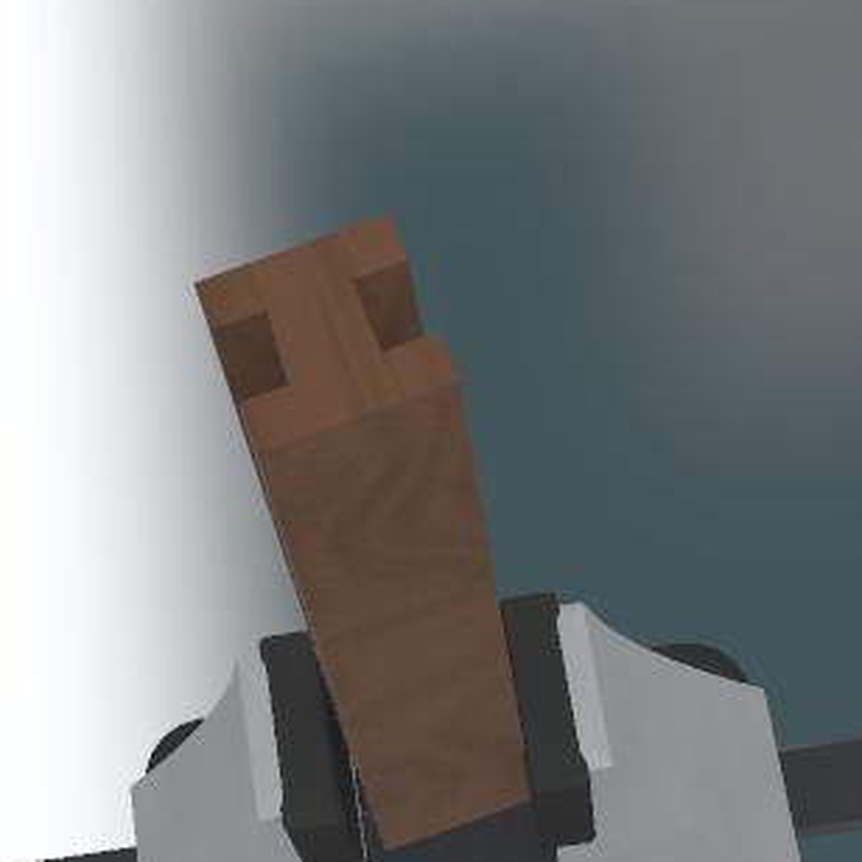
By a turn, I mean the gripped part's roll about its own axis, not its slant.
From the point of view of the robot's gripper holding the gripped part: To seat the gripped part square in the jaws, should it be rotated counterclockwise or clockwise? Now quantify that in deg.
11.5° counterclockwise

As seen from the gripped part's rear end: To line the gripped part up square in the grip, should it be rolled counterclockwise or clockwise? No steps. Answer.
counterclockwise
